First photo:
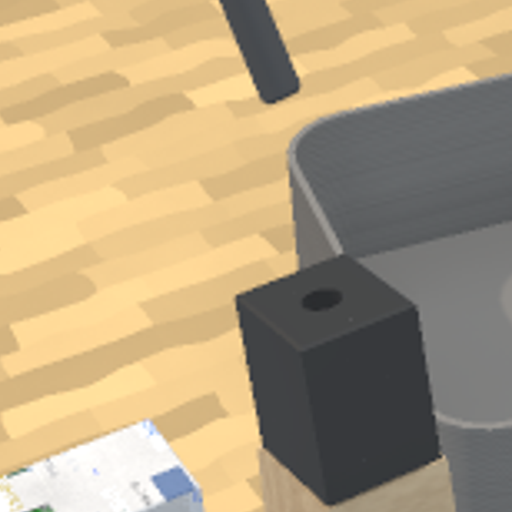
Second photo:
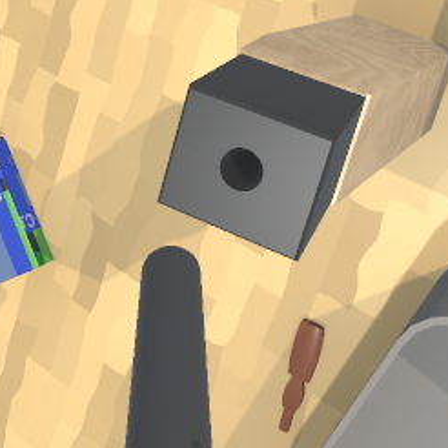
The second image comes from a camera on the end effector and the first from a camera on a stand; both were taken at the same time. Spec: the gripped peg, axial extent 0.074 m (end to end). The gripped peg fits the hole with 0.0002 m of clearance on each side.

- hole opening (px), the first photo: (322, 299)
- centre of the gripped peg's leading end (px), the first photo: (283, 98)
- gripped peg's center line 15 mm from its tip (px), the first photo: (258, 37)
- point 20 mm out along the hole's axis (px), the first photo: (308, 223)
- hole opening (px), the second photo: (241, 169)
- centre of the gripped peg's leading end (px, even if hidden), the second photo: (171, 270)
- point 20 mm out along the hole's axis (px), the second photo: (212, 199)
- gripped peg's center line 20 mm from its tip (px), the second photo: (170, 331)
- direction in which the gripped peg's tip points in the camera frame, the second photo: [-0.01, -0.16, 0.99]
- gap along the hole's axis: 51 mm
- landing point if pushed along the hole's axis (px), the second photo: (254, 177)
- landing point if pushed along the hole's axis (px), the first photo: (317, 293)

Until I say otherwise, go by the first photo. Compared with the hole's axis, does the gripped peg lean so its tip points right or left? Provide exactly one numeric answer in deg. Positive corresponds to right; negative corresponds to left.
+13

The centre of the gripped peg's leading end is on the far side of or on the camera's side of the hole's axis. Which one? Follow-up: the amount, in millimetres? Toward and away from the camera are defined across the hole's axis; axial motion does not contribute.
3 mm to the far side

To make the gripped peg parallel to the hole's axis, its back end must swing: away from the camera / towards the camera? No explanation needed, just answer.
towards

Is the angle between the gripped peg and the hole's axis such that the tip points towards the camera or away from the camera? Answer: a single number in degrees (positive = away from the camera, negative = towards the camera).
-17

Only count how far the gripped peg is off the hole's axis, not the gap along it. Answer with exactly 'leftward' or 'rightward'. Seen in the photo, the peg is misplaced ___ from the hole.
leftward

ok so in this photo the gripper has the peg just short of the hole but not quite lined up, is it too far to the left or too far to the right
too far to the left

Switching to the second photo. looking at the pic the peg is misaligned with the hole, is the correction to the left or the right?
to the left

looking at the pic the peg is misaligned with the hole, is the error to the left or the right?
to the right
